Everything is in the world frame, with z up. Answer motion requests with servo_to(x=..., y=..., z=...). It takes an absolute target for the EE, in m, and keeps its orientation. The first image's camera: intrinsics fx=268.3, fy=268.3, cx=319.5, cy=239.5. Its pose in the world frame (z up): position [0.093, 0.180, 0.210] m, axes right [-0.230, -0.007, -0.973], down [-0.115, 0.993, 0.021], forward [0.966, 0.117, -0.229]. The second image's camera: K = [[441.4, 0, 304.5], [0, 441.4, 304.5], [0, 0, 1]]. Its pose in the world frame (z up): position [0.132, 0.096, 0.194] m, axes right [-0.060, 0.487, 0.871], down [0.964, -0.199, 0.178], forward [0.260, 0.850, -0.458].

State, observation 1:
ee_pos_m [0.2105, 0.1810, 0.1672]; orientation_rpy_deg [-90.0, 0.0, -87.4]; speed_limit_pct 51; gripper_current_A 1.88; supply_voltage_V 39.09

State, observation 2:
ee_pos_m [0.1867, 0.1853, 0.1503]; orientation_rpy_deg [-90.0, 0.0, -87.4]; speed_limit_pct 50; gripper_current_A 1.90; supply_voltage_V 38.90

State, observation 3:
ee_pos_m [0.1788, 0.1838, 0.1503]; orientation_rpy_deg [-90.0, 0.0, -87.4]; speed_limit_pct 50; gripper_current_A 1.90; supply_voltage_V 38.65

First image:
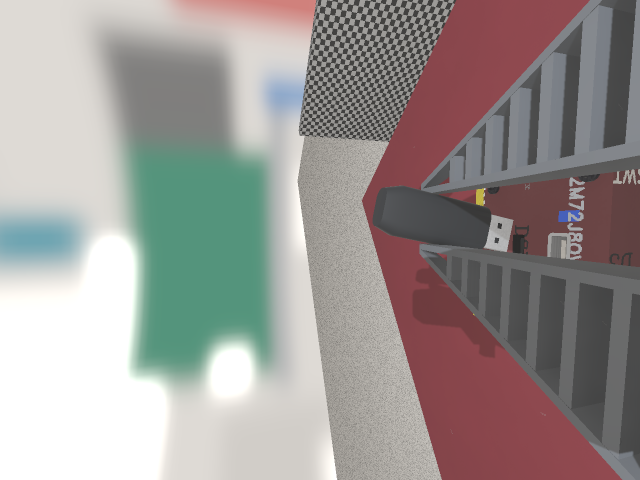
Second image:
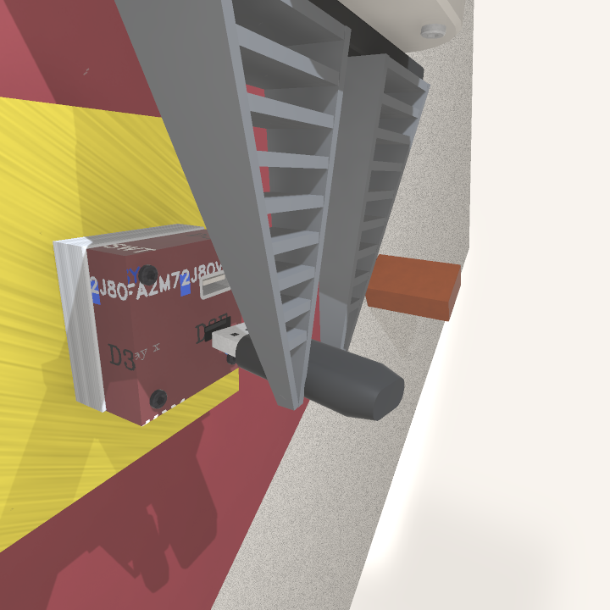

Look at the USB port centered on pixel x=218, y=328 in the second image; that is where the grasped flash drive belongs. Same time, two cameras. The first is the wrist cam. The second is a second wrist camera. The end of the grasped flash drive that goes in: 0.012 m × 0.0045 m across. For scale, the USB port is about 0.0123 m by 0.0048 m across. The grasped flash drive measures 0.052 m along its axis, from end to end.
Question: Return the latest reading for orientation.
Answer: [-90.0, 0.0, -87.4]
